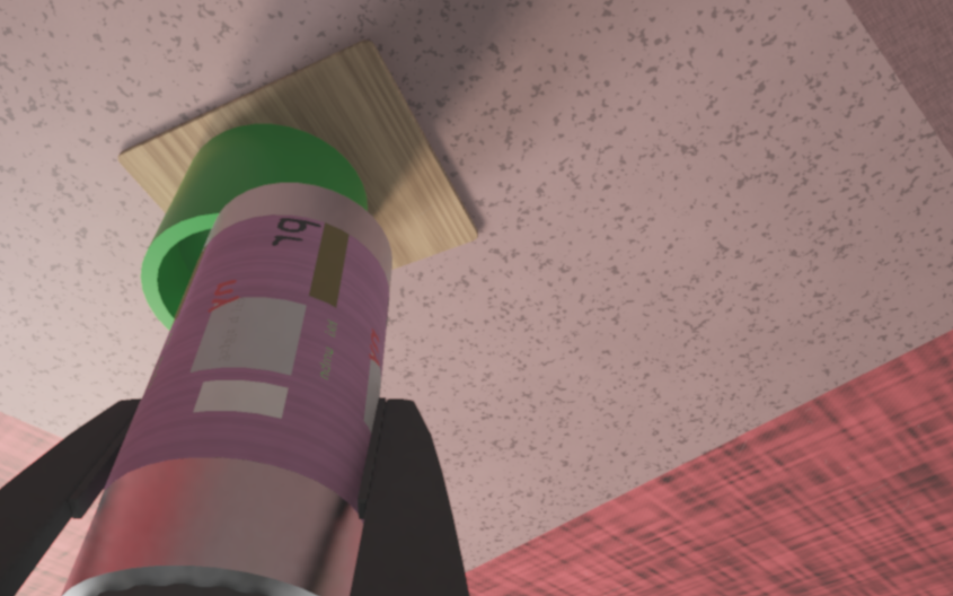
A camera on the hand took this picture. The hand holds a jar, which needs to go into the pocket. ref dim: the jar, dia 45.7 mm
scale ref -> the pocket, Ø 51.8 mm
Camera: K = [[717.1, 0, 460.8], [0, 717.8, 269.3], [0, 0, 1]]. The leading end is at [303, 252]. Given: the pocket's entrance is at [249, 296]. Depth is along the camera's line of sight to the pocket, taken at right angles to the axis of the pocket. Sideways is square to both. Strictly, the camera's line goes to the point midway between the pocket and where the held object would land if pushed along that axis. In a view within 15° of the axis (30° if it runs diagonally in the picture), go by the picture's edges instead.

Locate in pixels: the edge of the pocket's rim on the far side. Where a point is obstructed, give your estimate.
[234, 353]

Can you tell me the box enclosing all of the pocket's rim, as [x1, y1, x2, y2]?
[157, 226, 337, 356]

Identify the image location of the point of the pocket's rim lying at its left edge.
[157, 273]

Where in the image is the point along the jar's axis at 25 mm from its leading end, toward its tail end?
[286, 322]

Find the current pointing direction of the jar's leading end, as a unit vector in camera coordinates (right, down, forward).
[-0.01, -0.66, 0.75]

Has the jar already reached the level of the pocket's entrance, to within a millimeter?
no

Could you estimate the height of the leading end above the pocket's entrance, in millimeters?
11

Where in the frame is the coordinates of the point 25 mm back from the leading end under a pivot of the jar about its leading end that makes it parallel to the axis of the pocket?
[286, 322]

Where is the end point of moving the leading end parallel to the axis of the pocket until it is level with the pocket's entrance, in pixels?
[310, 225]

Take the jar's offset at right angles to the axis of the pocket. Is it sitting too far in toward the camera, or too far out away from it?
Too far in toward the camera

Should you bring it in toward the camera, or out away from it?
Out away from it

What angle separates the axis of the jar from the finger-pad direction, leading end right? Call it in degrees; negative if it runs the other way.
-1
